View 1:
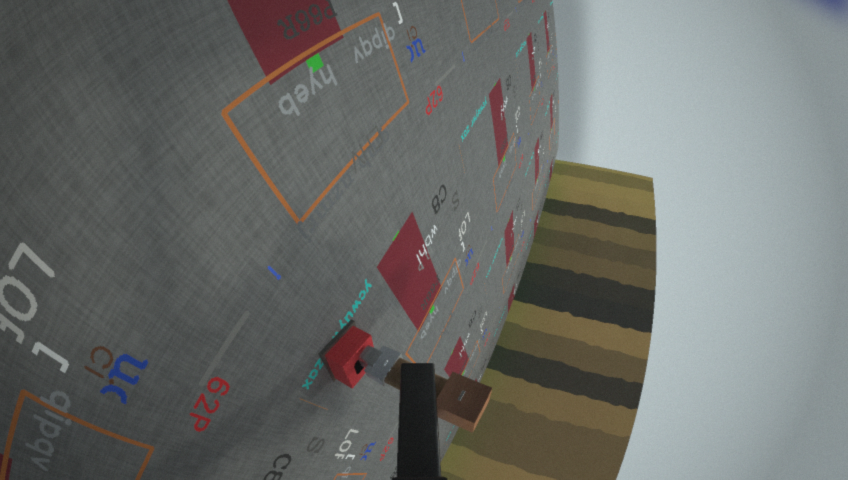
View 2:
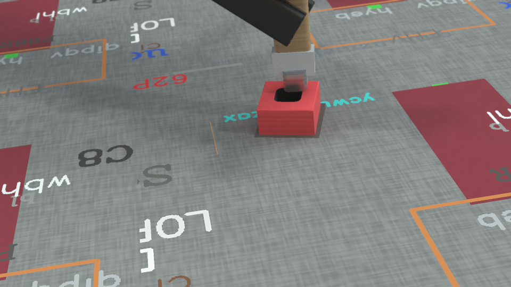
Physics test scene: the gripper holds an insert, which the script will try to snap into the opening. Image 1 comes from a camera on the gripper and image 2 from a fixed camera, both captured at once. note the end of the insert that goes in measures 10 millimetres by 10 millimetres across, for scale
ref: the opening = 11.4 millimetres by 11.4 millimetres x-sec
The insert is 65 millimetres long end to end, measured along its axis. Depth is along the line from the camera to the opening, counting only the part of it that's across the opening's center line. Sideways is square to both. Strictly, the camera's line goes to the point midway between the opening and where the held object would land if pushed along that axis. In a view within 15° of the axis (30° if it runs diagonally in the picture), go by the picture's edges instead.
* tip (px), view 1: (364, 355)
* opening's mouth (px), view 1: (361, 363)
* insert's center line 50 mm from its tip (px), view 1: (452, 398)
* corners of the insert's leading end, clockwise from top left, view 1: (368, 343), (372, 352), (361, 366), (357, 357)
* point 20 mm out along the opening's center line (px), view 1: (393, 380)
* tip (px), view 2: (295, 86)
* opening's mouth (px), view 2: (288, 94)
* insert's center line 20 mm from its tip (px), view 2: (292, 43)
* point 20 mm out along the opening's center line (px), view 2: (284, 52)
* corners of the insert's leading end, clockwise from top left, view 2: (285, 81), (307, 80), (307, 91), (284, 92)
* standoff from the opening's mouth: 1.1 mm
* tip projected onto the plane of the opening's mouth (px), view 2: (296, 88)
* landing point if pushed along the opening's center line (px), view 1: (363, 354)
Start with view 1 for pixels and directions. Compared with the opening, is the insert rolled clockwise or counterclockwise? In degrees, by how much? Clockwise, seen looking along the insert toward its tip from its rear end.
counterclockwise, 6°
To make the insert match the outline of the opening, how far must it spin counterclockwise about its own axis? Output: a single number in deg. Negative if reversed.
-6
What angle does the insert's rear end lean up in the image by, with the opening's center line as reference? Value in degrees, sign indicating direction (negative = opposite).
0
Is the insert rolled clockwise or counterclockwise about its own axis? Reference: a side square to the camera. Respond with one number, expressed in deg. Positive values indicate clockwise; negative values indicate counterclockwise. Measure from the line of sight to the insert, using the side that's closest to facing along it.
18
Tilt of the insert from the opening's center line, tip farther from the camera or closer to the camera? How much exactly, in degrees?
farther, 1°
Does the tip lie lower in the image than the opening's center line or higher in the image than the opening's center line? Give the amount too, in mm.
higher, 4.4 mm
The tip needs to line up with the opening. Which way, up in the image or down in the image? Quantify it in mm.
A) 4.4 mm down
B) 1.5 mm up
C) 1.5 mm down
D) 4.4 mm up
A
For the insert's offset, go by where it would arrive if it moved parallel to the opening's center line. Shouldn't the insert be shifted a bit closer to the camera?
No
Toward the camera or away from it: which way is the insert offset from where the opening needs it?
Toward
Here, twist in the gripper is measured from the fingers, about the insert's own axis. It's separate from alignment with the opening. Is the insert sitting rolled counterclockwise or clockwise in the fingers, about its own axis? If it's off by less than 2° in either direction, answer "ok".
counterclockwise
